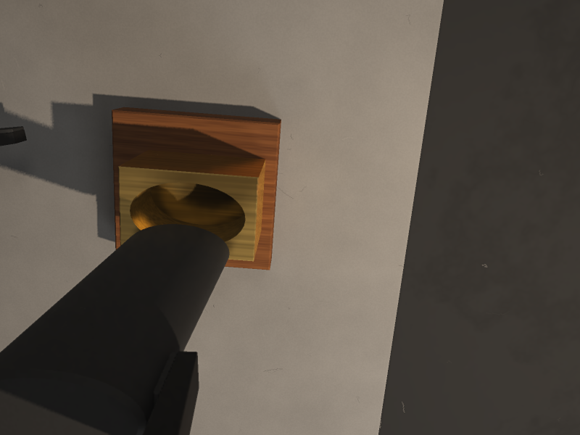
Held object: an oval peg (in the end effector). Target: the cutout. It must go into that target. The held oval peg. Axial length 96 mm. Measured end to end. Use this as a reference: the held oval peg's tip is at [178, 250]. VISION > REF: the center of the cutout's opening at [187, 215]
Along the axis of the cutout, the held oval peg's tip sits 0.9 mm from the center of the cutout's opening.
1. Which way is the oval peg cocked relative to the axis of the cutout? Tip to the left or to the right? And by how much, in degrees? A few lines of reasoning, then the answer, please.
Tip at [178, 250]
50 mm back along its center line: [130, 311]
If it were straight, that would be at [137, 311]
The difference has a component of 6.7 px to the left
At about 3.48 px/mm, that's 6.7 / 3.48 = 1.9 mm
Its tail end leans asin(1.9 / 50) = 2° that way, so its tip points to the right
Answer: right, 2°
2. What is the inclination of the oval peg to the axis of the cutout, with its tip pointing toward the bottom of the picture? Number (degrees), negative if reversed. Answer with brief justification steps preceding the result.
Tip at [178, 250]
50 mm back along its center line: [130, 311]
If it were straight, that would be at [137, 311]
The difference has a component of 0.6 px toward the top of the picture
At about 3.18 px/mm, that's 0.6 / 3.18 = 0.2 mm
Its tail end leans asin(0.2 / 50) = 0° that way
Answer: 0
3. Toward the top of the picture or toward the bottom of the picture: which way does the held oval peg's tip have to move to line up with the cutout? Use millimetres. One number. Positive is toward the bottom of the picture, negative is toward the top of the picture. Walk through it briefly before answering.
Tip at [178, 250], cutout at [187, 215]
Gap along the axis ≈ 0.9 mm
Pushed straight in, it lands at [178, 249]
Its miss has a component of 34.1 px toward the bottom of the picture
Scale that way ≈ 2.51 px/mm
Offset = 34.1 / 2.51 = 13.6 mm
Answer: -13.6
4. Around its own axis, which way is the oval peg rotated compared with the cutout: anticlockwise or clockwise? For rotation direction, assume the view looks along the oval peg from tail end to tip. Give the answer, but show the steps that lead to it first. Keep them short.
Across its tip, its midline runs from [130, 248] to [226, 251]
Matched to the cutout, that would run from [130, 245] to [226, 254]
So it's rolled about 3° anticlockwise
Answer: anticlockwise
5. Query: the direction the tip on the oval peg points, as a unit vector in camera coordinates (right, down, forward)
[0.06, -0.29, 0.96]
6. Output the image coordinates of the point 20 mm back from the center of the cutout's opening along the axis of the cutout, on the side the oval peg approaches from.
[174, 232]
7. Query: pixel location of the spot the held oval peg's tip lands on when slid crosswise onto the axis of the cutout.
[187, 216]
